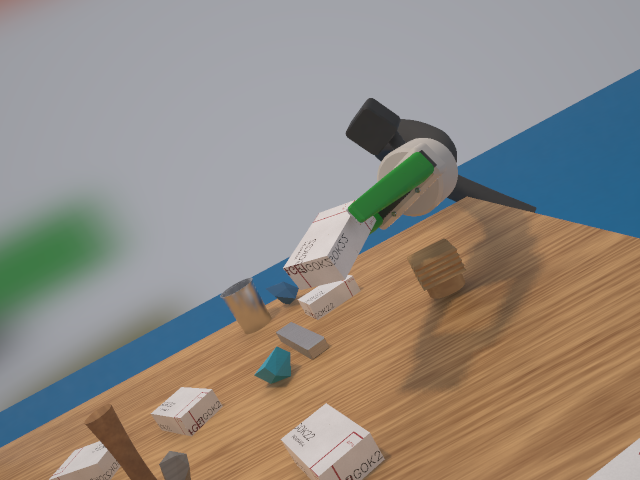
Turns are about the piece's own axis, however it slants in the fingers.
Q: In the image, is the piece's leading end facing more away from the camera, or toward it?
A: Toward

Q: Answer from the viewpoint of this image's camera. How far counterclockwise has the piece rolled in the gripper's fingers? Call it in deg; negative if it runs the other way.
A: -23

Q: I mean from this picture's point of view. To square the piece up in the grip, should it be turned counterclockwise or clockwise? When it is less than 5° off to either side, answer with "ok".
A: Counterclockwise

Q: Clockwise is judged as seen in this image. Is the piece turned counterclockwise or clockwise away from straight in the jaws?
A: Clockwise

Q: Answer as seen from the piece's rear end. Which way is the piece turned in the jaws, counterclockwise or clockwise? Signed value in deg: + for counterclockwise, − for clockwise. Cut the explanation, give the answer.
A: 23
